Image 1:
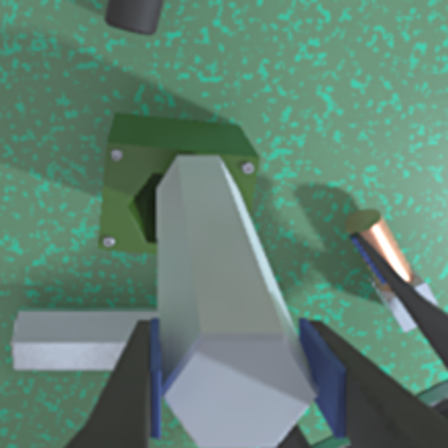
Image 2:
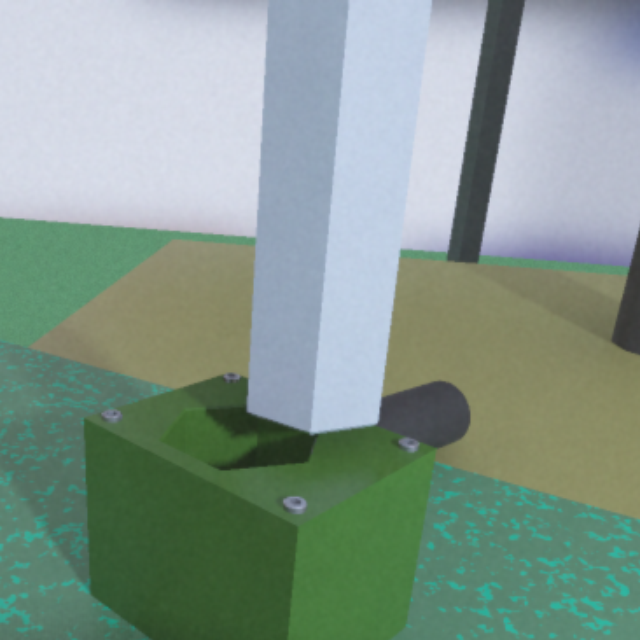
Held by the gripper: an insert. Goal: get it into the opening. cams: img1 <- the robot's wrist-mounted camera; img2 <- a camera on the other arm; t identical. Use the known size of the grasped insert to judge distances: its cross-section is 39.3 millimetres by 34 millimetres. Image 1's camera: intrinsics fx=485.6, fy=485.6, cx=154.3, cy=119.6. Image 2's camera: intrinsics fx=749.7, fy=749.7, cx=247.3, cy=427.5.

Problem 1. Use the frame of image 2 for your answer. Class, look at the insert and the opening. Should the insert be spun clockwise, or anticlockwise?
clockwise

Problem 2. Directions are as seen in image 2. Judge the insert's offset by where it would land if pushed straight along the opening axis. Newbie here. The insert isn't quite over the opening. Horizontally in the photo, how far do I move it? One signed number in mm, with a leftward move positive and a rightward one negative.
+18.5 mm

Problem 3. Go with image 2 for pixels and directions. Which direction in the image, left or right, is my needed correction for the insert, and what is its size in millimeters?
Left, 18.5 mm

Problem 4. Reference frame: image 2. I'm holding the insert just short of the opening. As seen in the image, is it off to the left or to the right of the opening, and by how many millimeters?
To the right, 18.5 mm

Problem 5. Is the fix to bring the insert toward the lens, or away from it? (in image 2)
Toward the lens, 6.2 mm.
